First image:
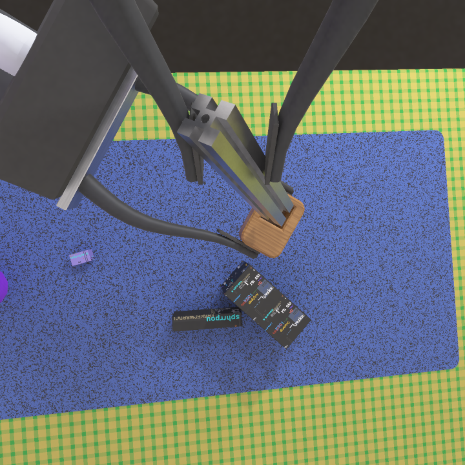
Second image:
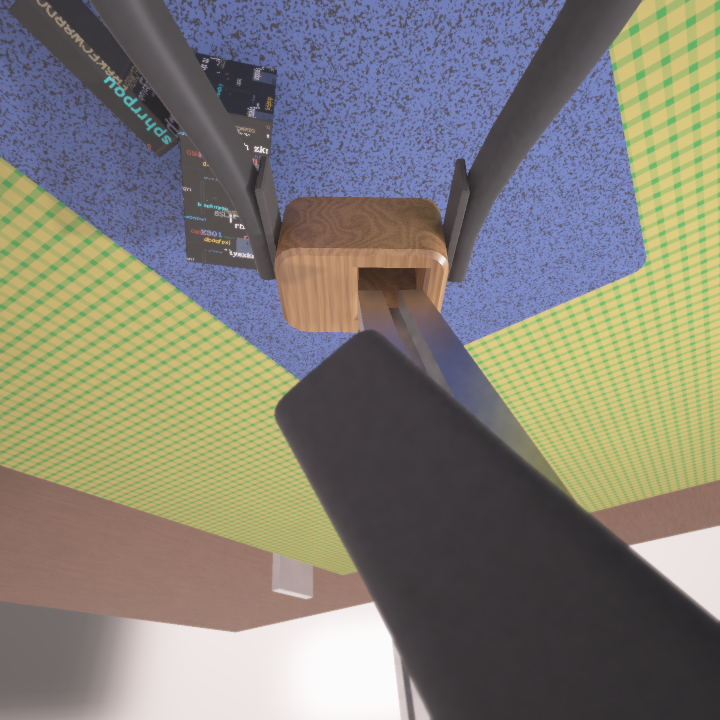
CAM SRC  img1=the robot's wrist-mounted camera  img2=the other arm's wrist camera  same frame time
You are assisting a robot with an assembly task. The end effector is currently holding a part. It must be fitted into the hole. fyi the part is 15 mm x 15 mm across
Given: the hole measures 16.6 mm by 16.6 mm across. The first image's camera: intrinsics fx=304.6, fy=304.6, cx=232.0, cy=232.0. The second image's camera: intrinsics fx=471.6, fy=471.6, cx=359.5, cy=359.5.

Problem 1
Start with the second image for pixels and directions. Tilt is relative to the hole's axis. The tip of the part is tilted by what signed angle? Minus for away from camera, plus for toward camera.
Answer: -30°
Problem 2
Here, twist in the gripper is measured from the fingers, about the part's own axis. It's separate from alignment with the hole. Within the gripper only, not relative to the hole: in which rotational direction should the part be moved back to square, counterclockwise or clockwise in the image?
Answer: Counterclockwise
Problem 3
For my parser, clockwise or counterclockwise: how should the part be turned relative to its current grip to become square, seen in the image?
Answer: counterclockwise
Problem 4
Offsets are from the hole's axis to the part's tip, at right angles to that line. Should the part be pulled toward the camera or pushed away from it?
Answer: pushed
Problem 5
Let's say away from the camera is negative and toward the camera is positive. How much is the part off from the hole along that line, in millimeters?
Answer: +3 mm
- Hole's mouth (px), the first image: (277, 212)
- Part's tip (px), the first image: (277, 210)
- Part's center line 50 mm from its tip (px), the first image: (252, 178)
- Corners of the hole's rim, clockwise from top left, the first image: (272, 194), (294, 207), (282, 229), (260, 217)
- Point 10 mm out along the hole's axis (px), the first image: (281, 212)
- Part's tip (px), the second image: (389, 321)
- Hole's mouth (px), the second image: (389, 295)
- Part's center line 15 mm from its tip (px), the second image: (397, 343)
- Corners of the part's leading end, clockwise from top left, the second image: (357, 290), (422, 289), (420, 350), (358, 352)
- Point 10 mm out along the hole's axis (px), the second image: (390, 325)
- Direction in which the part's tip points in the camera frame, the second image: [-0.04, -0.37, 0.93]
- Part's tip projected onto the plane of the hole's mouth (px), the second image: (388, 287)
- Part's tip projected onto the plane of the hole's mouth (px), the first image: (273, 210)
